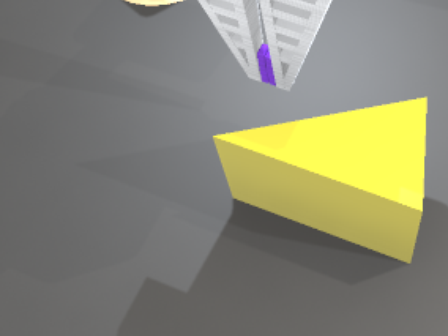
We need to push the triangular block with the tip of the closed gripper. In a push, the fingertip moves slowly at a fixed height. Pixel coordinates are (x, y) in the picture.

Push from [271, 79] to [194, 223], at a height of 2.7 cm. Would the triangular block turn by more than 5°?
Yes

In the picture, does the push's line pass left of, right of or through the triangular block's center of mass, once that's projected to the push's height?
Left of it

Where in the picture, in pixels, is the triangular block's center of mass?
[352, 179]

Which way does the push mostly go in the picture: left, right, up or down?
down
